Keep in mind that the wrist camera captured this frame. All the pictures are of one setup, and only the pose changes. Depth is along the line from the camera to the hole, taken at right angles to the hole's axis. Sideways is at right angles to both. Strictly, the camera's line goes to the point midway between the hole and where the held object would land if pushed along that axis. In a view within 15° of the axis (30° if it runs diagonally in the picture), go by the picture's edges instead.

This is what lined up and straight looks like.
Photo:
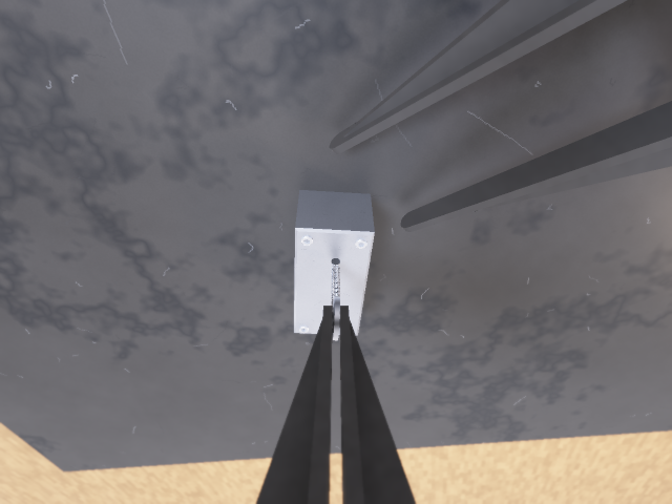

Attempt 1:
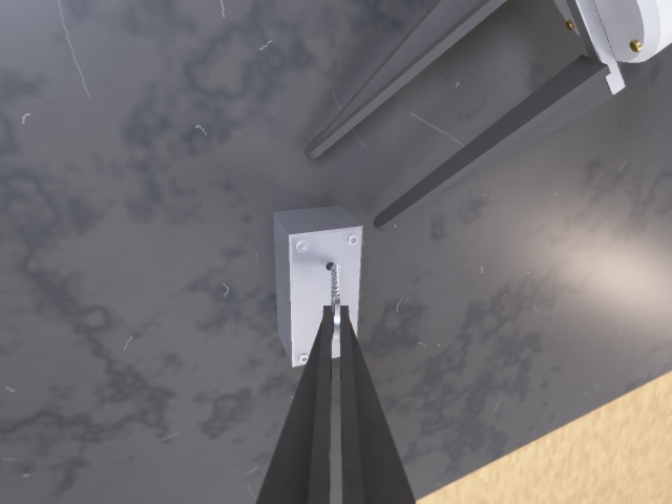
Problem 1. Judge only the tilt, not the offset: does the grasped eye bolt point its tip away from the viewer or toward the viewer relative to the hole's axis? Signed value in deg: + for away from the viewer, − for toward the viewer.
-2

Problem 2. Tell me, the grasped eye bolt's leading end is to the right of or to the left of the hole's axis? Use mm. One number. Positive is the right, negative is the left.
1.7

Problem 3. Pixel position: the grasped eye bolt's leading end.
[335, 267]

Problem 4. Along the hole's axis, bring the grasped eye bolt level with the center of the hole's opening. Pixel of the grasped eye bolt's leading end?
[333, 264]

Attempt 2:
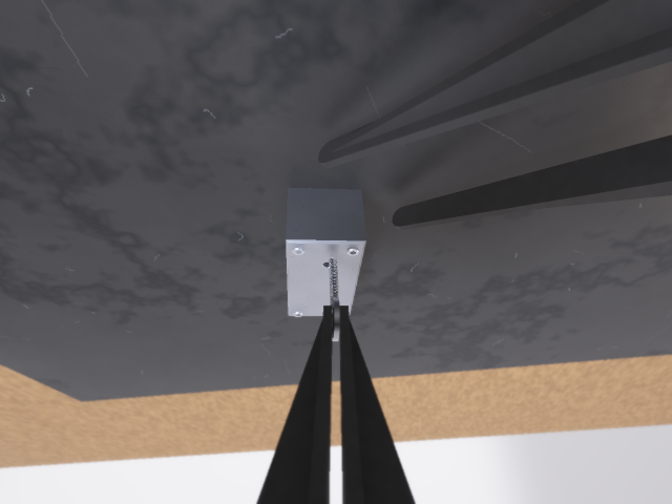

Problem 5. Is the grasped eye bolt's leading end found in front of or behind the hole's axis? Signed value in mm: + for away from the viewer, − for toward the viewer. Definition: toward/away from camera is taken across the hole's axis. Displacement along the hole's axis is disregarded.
-7.5

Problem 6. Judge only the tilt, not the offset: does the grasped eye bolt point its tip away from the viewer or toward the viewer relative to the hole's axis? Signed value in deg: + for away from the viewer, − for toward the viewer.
4

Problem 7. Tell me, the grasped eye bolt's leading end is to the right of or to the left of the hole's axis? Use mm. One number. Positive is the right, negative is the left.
2.7

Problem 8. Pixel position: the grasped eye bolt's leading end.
[333, 259]

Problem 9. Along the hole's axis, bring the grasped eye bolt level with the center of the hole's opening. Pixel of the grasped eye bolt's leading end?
[333, 255]

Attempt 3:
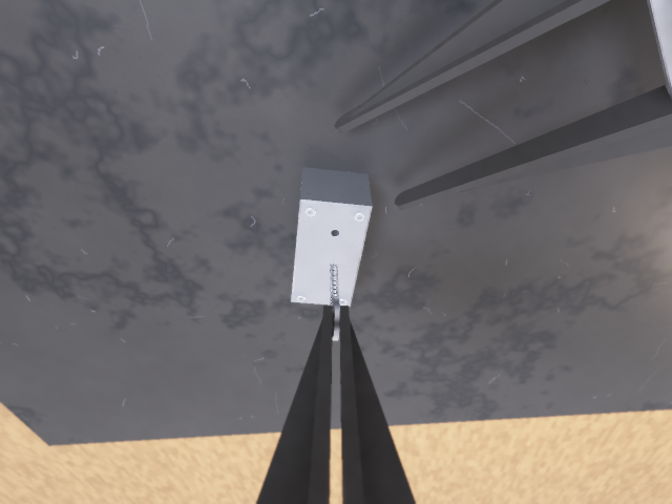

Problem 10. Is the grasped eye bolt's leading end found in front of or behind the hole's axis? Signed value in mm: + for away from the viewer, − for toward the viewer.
-2.2

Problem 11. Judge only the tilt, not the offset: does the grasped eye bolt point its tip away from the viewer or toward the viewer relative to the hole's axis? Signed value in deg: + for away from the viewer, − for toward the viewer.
-2

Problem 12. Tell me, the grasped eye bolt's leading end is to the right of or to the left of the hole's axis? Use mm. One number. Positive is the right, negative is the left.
-1.1

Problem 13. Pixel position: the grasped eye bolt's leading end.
[333, 266]

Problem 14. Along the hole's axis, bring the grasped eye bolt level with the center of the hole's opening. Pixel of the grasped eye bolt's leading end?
[332, 230]

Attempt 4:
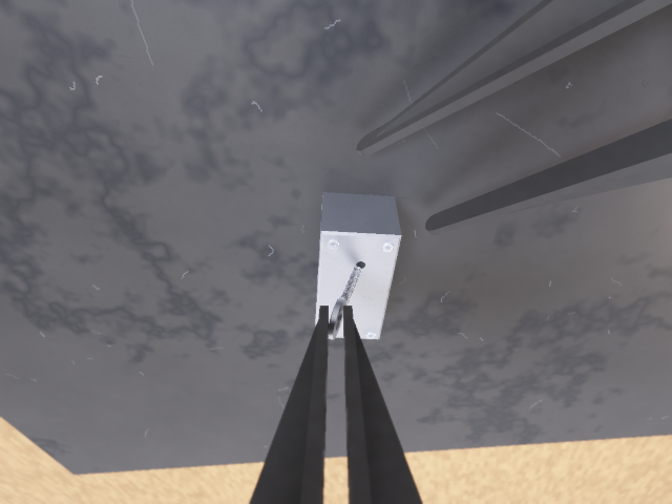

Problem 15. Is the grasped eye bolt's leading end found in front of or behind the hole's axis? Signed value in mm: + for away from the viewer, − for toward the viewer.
0.5

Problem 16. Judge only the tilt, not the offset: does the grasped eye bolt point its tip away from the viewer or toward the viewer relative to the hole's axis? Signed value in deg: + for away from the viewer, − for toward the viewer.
2

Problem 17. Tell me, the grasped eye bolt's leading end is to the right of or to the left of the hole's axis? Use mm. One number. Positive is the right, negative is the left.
-1.5

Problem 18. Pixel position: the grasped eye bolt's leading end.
[357, 269]

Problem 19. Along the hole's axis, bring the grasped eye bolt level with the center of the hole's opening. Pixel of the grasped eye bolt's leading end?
[357, 266]

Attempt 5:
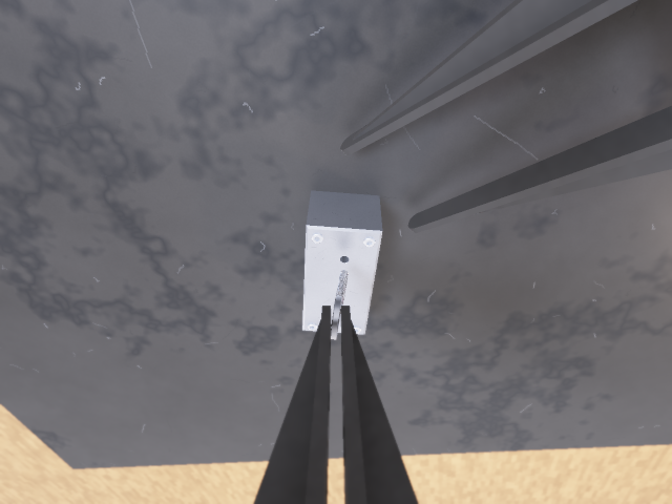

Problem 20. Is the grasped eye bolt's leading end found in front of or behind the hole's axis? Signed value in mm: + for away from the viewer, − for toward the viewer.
-0.1

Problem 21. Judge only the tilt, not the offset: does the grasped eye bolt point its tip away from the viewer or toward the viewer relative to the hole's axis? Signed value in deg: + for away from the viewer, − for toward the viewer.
5

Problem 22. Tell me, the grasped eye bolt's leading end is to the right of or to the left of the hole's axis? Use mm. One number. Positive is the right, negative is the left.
0.1

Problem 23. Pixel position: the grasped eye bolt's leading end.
[344, 273]

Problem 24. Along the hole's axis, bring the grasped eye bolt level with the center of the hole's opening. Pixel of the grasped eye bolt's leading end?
[344, 259]
